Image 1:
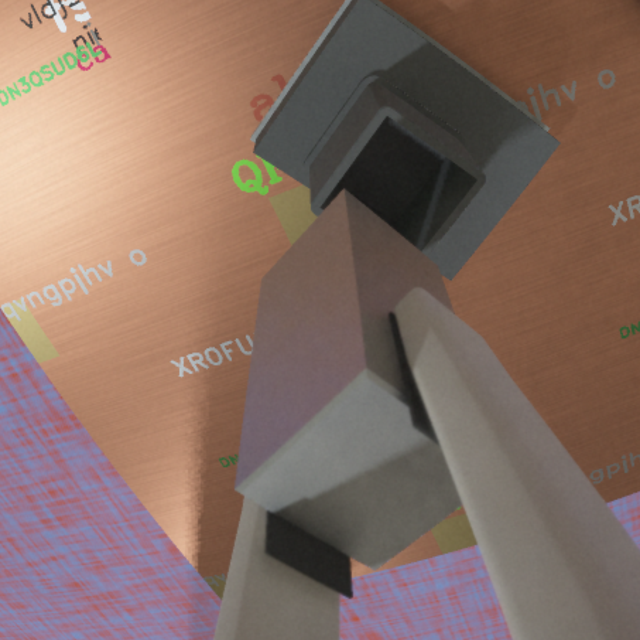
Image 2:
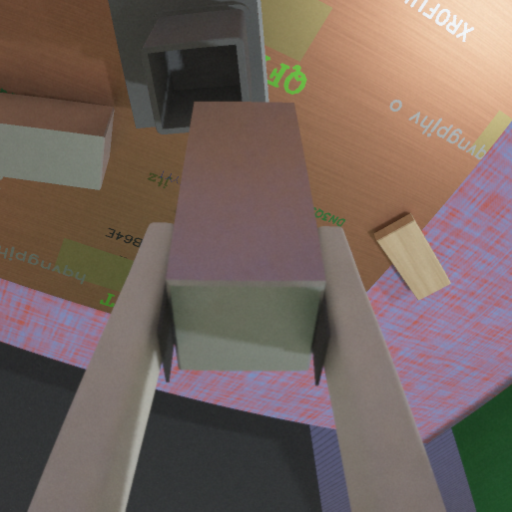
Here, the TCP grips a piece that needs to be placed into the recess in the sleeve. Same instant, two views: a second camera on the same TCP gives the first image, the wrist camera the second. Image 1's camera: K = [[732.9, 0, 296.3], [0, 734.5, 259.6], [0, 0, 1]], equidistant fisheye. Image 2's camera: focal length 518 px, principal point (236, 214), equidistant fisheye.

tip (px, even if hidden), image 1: (349, 270)
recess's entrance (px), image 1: (399, 193)
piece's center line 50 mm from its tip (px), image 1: (362, 388)
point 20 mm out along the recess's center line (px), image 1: (409, 219)
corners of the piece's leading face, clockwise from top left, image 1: (344, 191), (432, 264), (354, 342), (266, 277)
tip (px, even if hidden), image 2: (243, 142)
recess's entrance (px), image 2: (197, 88)
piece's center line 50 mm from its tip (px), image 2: (244, 248)
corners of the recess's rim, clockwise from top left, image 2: (147, 53), (236, 44), (244, 122), (162, 129)
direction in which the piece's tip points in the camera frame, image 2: [0.01, -0.63, 0.78]
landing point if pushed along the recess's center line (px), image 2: (245, 102)
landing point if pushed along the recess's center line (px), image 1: (343, 226)

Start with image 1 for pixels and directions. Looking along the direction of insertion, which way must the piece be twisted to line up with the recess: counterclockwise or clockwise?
counterclockwise

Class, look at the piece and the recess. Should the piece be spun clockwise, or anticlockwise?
anticlockwise

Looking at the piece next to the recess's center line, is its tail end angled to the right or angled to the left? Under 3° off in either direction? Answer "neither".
neither

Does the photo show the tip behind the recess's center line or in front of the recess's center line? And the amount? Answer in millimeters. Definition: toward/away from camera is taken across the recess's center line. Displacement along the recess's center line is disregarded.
behind, 5 mm

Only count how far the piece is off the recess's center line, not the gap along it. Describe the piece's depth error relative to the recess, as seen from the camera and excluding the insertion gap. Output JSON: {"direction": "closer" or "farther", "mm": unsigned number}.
{"direction": "farther", "mm": 5}

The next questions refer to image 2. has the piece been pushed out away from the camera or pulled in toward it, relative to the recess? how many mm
pushed out away from the camera, 3 mm

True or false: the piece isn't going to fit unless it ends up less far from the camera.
True

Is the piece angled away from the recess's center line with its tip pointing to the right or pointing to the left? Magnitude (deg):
left, 1°

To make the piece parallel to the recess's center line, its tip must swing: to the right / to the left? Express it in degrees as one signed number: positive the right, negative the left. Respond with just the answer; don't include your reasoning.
1

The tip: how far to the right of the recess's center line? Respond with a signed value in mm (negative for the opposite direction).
18

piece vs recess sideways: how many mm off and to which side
18 mm, right
